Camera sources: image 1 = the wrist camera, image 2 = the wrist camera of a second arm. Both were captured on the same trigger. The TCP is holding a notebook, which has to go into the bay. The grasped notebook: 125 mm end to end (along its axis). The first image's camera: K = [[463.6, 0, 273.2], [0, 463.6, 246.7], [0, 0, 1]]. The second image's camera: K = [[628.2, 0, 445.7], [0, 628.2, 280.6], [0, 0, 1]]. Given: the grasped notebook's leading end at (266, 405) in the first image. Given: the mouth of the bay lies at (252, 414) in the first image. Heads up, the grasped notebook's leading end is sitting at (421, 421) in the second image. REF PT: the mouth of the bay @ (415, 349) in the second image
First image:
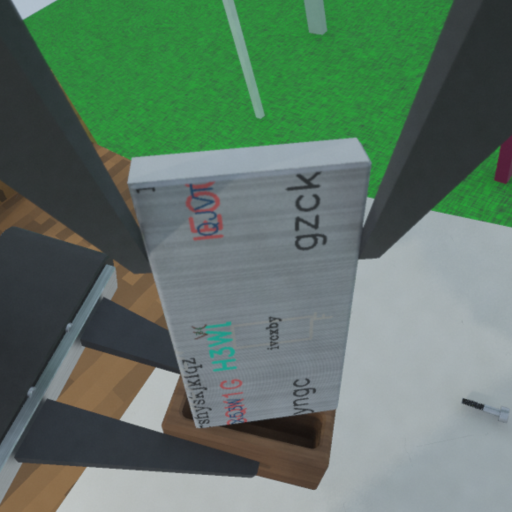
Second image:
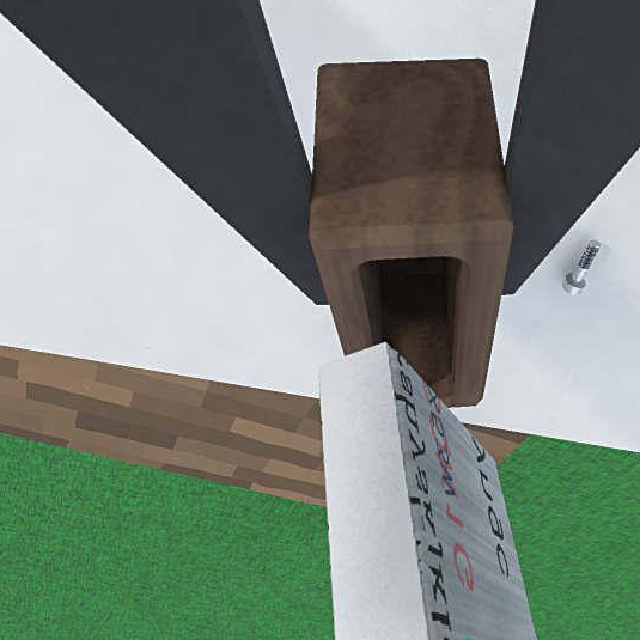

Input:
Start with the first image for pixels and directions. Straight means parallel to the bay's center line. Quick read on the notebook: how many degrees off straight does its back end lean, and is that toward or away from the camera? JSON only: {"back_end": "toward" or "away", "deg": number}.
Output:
{"back_end": "away", "deg": 7}
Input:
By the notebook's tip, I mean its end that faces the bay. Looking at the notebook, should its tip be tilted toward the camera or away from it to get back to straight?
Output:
away
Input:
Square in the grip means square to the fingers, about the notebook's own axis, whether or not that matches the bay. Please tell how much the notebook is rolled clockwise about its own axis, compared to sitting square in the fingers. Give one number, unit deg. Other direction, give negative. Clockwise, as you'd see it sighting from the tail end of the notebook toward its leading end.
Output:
-4
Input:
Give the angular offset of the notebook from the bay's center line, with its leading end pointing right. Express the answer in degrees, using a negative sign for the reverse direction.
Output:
5
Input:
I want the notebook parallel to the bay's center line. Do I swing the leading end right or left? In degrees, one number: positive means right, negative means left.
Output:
-5
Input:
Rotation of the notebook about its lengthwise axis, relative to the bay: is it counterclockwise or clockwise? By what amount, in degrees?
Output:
counterclockwise, 20 degrees
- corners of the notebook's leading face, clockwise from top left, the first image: (197, 401), (330, 383), (337, 408), (197, 427)
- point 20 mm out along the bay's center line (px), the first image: (254, 396)
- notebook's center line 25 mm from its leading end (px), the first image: (264, 373)
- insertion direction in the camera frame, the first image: [-0.06, 0.65, 0.76]
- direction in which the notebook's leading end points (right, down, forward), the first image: [0.02, 0.74, 0.67]
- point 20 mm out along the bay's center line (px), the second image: (420, 446)
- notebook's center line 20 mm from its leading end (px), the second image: (438, 522)
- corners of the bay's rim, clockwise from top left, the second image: (356, 265), (463, 259), (453, 402), (384, 407)
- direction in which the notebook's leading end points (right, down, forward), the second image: [-0.18, -0.78, 0.60]
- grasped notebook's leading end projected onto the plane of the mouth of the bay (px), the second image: (418, 360)
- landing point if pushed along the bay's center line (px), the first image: (264, 416)
